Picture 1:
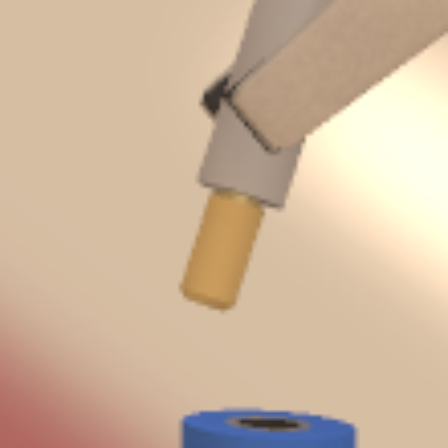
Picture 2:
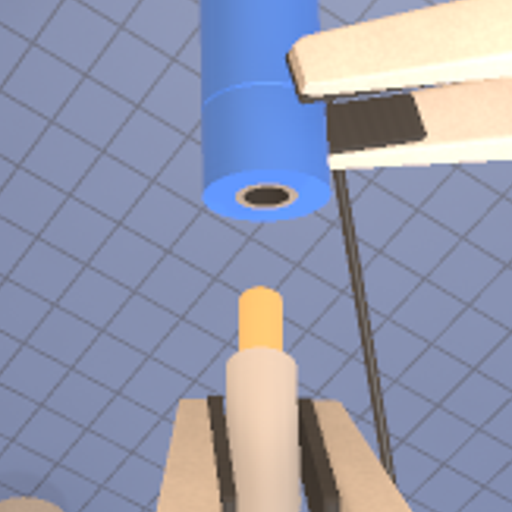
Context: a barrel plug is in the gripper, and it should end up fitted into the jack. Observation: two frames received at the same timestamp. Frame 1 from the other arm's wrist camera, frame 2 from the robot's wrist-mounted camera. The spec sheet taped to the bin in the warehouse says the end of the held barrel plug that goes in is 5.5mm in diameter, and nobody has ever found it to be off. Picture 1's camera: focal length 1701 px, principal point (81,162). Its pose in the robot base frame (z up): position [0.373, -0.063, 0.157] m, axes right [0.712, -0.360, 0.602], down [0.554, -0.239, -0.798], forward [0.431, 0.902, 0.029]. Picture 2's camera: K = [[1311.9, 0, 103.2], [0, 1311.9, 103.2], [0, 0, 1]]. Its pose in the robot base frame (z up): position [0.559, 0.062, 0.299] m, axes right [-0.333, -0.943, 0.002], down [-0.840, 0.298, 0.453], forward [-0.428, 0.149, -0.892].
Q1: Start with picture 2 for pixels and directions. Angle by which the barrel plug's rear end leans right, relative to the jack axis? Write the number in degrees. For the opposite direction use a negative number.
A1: -1
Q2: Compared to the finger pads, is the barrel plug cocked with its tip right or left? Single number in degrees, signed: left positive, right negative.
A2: -3
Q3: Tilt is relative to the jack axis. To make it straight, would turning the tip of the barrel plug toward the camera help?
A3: Yes
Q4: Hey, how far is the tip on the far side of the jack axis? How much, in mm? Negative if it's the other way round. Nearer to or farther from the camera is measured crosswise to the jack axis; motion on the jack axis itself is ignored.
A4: 6.4
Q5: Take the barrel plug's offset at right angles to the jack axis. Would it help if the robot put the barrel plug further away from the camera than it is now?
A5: No
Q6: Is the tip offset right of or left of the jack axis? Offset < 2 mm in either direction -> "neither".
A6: neither
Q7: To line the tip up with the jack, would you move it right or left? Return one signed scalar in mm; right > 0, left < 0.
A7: 1.2
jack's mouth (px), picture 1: (268,423)
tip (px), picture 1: (204,305)
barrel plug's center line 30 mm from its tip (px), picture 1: (299,8)
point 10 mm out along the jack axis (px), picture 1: (272,319)
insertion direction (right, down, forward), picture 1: [-0.04, 1.00, 0.01]
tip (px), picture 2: (260,295)
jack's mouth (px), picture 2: (266,196)
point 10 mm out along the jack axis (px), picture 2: (269,269)
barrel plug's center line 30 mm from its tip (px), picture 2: (262,509)
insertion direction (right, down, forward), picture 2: [0.02, -0.88, 0.47]
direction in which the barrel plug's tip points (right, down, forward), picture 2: [0.08, -0.71, 0.70]
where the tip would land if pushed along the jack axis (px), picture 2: (257,216)
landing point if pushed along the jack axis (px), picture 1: (200,421)
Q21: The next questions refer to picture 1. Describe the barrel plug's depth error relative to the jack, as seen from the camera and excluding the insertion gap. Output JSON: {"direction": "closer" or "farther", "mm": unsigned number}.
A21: {"direction": "closer", "mm": 0.9}
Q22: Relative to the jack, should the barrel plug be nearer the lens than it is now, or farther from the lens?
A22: Farther
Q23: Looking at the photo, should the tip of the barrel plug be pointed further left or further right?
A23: It should be pointed further right.
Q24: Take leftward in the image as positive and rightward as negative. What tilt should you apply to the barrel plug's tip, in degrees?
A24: -15°
